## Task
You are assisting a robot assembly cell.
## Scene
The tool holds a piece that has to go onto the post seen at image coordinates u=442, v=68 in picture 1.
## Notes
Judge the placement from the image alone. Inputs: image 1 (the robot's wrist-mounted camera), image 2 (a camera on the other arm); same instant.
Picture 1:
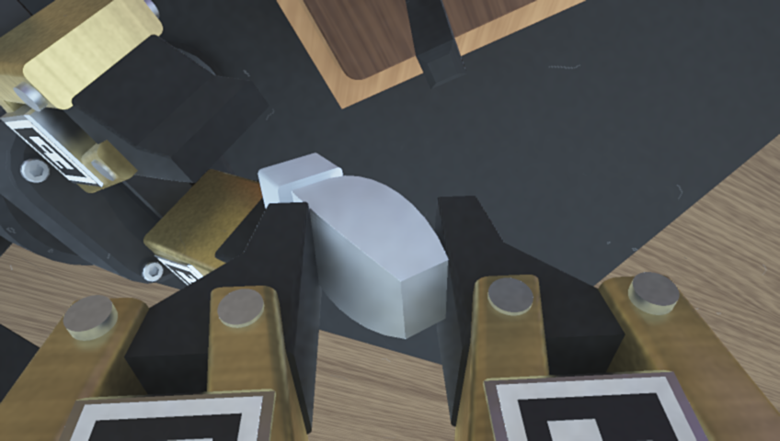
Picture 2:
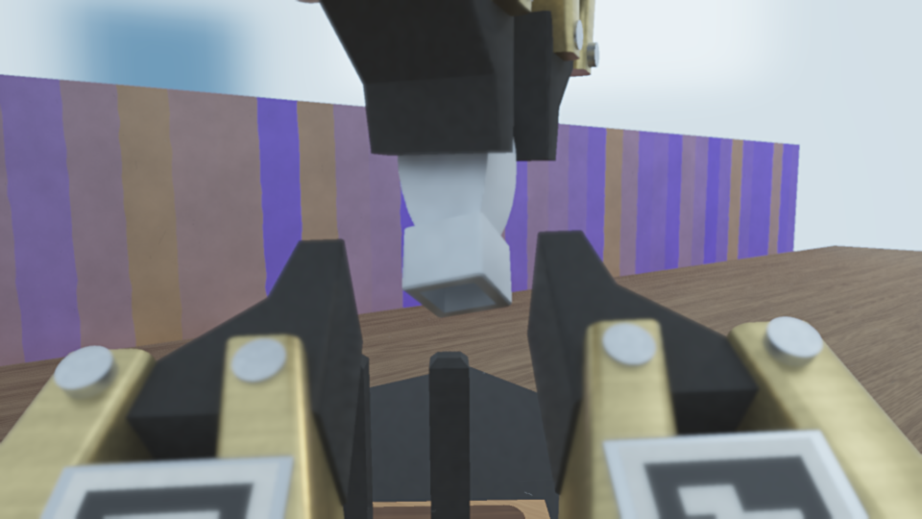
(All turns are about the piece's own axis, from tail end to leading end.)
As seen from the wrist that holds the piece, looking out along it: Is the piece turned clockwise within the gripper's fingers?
No
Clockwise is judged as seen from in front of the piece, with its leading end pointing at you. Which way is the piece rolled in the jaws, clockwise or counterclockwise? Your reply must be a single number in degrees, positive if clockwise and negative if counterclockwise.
4
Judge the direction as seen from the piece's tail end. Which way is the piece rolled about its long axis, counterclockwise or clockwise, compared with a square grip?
Counterclockwise
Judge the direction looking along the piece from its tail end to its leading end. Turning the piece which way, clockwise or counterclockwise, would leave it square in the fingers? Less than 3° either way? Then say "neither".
Clockwise
